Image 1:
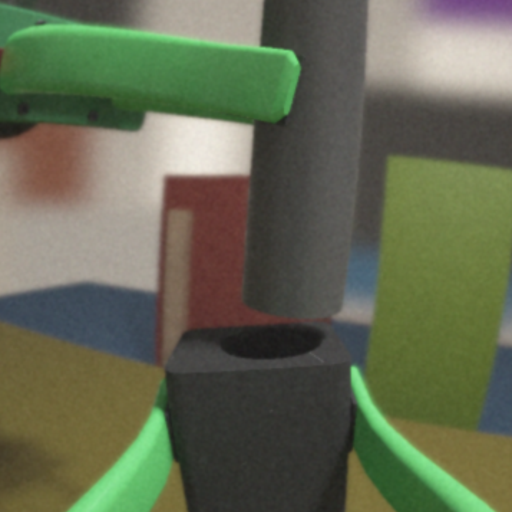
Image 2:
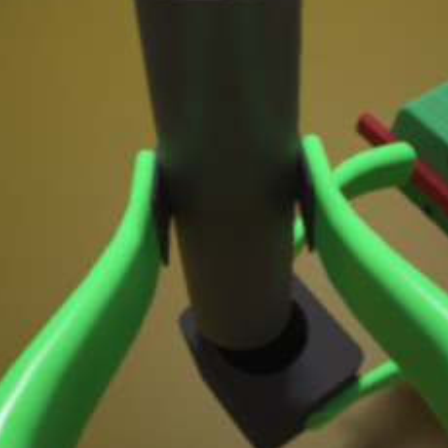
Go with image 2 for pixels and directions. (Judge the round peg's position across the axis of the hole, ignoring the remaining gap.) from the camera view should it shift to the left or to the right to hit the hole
to the right
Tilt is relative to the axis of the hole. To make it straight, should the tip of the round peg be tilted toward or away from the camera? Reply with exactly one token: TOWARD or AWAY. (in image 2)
AWAY
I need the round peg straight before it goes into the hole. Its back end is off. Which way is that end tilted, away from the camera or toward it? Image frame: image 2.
Away from the camera.
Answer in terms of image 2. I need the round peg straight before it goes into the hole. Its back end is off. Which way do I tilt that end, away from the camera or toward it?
Toward the camera.
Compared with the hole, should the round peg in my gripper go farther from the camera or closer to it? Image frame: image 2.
It should go closer to the camera.
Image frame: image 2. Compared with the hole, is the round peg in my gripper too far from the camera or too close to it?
It's too far from the camera.
